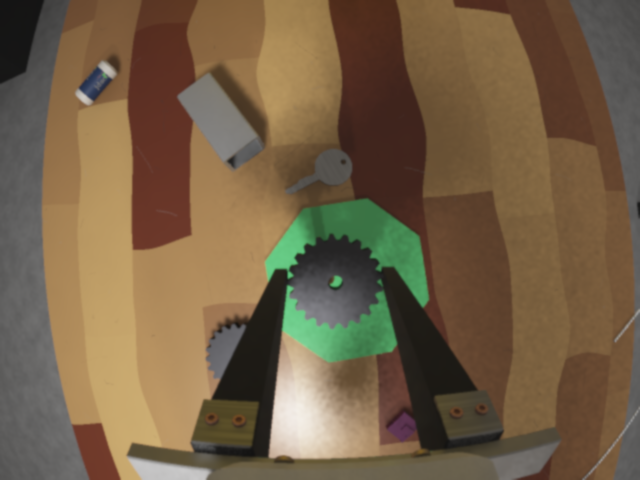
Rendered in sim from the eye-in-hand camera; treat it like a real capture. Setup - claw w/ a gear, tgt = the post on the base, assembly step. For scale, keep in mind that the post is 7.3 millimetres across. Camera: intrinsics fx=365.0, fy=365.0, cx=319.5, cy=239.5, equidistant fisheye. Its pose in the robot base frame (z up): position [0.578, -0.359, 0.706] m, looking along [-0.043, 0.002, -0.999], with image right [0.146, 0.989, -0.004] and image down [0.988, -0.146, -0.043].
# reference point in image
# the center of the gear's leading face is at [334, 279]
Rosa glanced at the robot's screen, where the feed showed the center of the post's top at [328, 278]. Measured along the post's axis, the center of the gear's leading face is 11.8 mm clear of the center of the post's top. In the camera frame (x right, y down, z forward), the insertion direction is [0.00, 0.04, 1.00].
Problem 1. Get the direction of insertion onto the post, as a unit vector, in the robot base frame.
[0.00, 0.00, -1.00]

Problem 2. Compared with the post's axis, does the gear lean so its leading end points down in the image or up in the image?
Up

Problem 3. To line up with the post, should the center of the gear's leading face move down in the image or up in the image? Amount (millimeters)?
0.1 mm down

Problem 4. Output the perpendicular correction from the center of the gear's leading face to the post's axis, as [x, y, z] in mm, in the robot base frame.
[-0.4, -3.3, 0.0]

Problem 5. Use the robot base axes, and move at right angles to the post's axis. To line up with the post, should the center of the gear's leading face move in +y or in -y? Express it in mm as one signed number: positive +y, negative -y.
-3.3

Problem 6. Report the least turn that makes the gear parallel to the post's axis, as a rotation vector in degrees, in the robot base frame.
[-1, -7, 0]

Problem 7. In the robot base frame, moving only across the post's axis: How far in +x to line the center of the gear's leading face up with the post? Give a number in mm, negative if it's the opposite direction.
-0.4

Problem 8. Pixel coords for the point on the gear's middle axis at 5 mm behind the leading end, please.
[335, 281]

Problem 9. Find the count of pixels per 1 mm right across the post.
1.7

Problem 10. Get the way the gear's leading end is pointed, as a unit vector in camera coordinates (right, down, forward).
[0.01, -0.08, 1.00]

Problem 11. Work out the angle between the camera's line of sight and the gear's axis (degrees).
11

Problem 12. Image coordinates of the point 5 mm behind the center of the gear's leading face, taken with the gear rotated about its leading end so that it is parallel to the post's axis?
[335, 280]

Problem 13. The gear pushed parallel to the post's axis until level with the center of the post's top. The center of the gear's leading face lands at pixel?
[334, 278]
